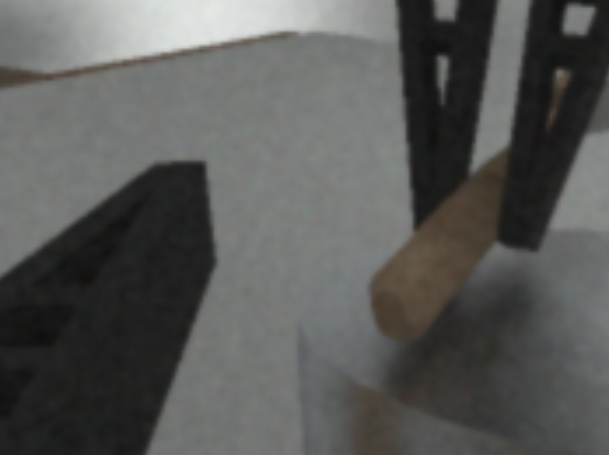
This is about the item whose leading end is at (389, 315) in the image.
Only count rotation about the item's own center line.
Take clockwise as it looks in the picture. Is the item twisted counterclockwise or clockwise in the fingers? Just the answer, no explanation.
Counterclockwise
